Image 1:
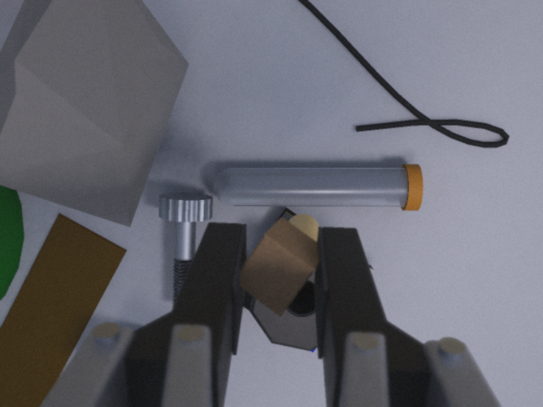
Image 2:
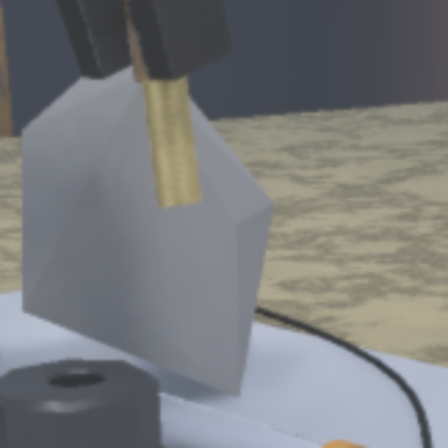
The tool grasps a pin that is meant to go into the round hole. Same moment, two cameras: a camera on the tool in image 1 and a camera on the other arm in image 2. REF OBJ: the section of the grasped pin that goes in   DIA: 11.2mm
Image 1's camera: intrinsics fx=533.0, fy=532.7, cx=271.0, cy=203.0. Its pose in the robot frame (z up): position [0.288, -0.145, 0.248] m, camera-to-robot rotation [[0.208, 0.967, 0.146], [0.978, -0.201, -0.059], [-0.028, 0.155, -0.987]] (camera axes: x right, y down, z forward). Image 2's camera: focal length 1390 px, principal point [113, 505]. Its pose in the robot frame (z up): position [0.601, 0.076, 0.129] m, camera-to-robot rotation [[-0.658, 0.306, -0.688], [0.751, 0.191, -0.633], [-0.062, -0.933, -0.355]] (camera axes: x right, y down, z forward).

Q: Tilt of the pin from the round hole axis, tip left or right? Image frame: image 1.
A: Right

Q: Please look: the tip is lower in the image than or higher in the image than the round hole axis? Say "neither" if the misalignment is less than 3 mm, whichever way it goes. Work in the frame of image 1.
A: Higher

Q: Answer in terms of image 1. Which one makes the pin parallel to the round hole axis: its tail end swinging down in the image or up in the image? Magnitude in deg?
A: Down, 1.0 degrees
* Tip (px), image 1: [302, 230]
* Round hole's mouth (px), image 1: [302, 298]
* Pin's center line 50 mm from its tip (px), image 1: [276, 269]
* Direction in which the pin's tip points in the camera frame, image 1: [0.18, -0.14, 0.97]
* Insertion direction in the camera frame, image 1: [0.03, -0.16, 0.99]
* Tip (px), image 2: [179, 204]
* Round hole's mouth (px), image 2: [76, 377]
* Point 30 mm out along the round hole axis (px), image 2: [67, 257]
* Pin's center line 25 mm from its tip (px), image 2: [167, 103]
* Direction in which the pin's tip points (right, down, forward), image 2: [0.14, 0.96, 0.23]
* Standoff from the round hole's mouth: 37.5 mm
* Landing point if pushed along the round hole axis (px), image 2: [186, 348]
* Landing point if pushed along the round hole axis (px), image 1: [299, 211]
